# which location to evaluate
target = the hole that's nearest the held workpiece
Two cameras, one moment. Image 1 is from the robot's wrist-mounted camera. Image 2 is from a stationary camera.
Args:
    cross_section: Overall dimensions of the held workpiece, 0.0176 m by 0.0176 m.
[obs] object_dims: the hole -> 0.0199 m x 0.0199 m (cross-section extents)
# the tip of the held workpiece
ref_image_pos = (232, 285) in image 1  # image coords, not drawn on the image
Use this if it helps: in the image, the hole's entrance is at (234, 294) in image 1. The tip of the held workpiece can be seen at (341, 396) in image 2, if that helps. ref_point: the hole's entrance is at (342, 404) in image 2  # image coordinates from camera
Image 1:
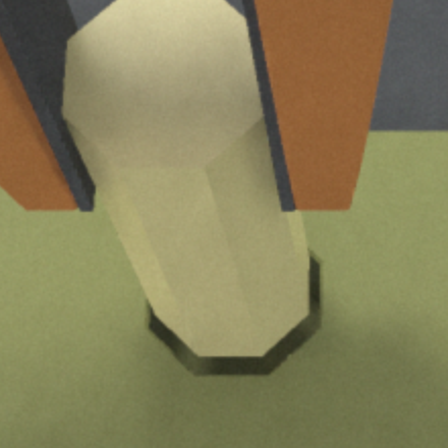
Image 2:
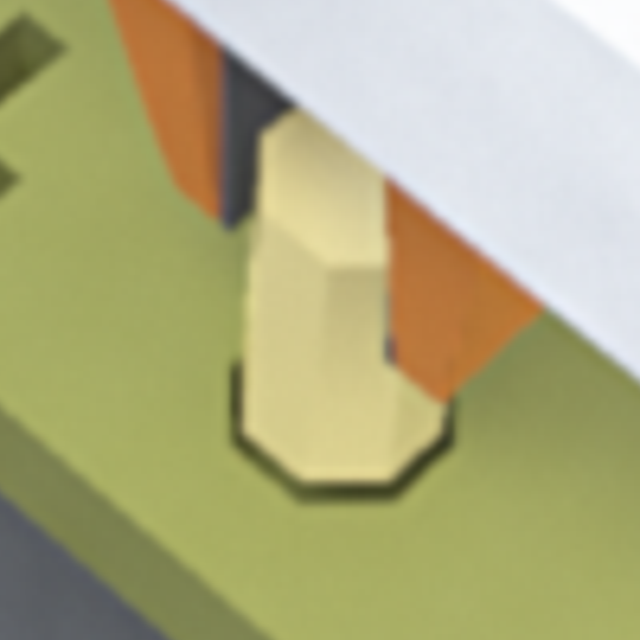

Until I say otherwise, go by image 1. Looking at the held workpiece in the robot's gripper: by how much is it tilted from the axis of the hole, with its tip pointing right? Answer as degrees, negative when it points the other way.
0
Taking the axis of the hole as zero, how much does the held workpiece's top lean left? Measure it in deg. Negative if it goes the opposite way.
0
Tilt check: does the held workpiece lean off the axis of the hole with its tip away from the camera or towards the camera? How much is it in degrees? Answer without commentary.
0°
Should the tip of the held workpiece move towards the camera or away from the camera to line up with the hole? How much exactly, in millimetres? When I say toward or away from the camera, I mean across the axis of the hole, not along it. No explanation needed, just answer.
0.2 mm towards
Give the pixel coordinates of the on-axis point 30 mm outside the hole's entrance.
(185, 134)
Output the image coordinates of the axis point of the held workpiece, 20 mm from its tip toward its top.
(200, 185)
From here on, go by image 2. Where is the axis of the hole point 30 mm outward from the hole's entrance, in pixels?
(362, 224)
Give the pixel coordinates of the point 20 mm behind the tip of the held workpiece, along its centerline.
(356, 277)
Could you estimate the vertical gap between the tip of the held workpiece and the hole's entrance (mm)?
1.7
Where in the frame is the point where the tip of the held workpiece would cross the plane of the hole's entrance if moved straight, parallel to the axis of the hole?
(340, 405)
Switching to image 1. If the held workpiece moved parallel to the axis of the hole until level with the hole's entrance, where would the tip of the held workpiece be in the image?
(235, 293)
